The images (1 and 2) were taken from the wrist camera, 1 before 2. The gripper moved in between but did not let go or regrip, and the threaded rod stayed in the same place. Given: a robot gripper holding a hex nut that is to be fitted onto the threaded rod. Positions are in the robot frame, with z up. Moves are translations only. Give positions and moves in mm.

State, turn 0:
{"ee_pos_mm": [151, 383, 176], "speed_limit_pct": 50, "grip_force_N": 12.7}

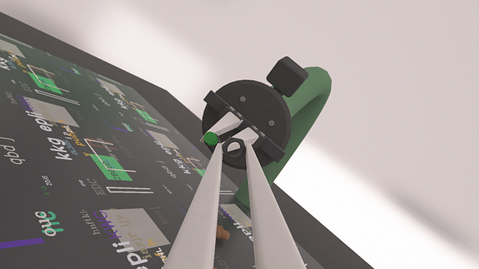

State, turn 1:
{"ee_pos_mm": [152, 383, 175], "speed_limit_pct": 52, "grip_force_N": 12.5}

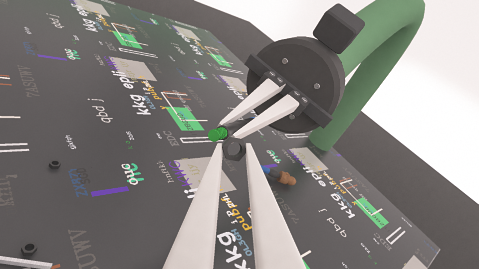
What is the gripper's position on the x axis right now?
152 mm
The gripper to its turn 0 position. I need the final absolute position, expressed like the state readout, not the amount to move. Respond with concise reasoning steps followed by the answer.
Now at [152, 383, 175]
Move by [-1, 0, 1]
x: 152 - 1 = 151
y: 383 + 0 = 383
z: 175 + 1 = 176
Final answer: [151, 383, 176]
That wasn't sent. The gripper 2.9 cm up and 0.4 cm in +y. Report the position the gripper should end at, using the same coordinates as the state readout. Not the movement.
[152, 387, 204]
